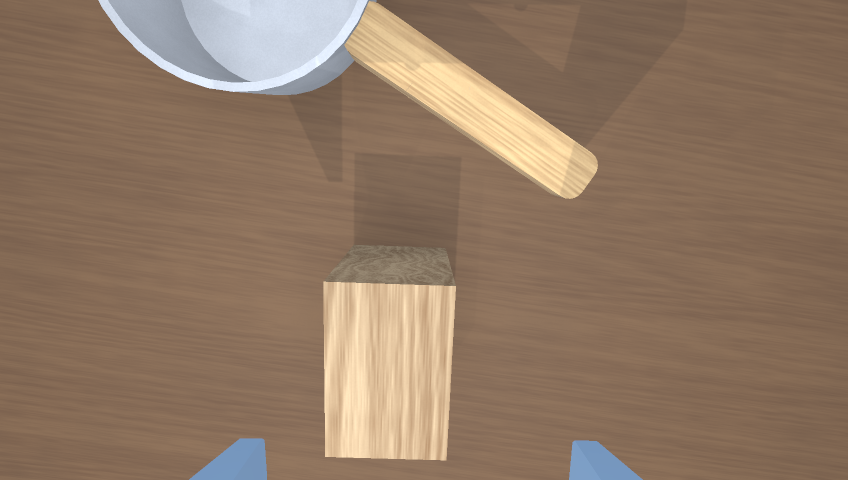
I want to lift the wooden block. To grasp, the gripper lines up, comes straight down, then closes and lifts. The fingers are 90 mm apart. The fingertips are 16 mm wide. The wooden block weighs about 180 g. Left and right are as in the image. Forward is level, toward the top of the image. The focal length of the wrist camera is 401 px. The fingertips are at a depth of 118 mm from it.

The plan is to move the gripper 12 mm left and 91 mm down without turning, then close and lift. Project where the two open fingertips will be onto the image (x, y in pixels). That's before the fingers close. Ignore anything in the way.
(310, 330) and (484, 331)

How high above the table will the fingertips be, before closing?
28 mm

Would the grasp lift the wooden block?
Yes.
